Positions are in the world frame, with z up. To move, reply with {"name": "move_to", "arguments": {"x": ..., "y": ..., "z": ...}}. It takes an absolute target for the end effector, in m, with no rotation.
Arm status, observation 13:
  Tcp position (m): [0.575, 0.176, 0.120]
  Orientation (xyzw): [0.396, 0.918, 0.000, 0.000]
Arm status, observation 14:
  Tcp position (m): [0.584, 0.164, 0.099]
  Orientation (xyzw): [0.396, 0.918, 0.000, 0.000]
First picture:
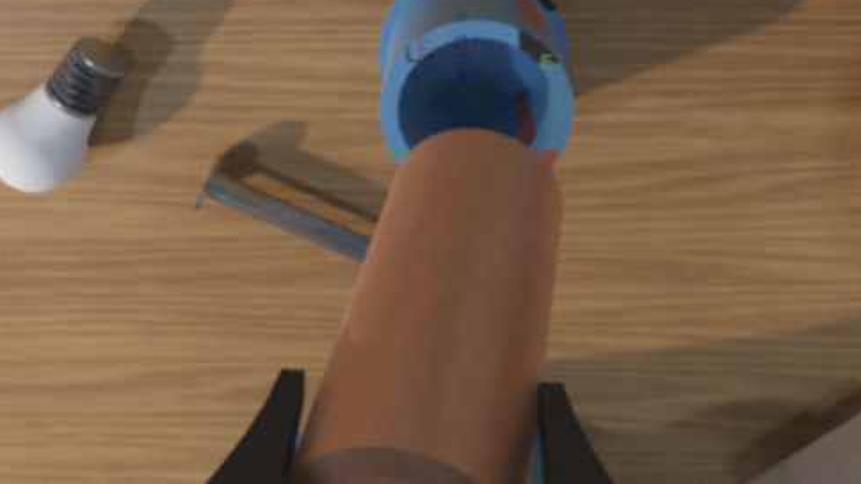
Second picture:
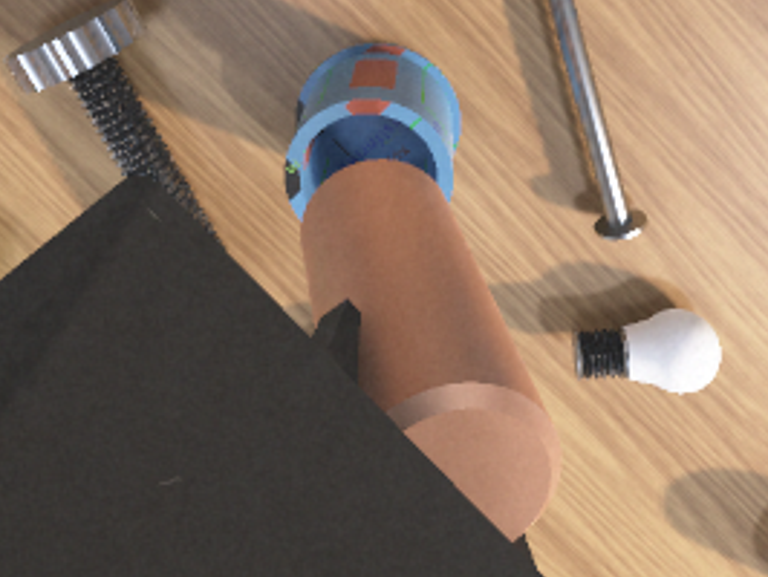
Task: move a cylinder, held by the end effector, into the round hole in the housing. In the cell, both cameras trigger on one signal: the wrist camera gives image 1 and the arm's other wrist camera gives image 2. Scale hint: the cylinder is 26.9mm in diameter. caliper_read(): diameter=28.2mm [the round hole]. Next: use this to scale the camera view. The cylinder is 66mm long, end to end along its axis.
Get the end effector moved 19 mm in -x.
{"name": "move_to", "arguments": {"x": 0.565, "y": 0.164, "z": 0.099}}
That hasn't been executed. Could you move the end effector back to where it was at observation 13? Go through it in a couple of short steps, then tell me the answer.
Now at [0.584, 0.164, 0.099]
Move by [-0.009, 0.012, 0.021]
x: 0.584 - 0.009 = 0.575
y: 0.164 + 0.012 = 0.176
z: 0.099 + 0.021 = 0.120
Answer: {"name": "move_to", "arguments": {"x": 0.575, "y": 0.176, "z": 0.120}}
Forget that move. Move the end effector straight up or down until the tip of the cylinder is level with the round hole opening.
{"name": "move_to", "arguments": {"x": 0.584, "y": 0.164, "z": 0.075}}
